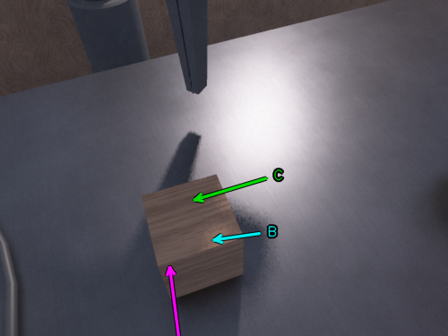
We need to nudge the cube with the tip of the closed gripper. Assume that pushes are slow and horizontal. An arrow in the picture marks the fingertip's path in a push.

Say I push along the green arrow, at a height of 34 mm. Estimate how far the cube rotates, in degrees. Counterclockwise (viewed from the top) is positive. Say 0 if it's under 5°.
32
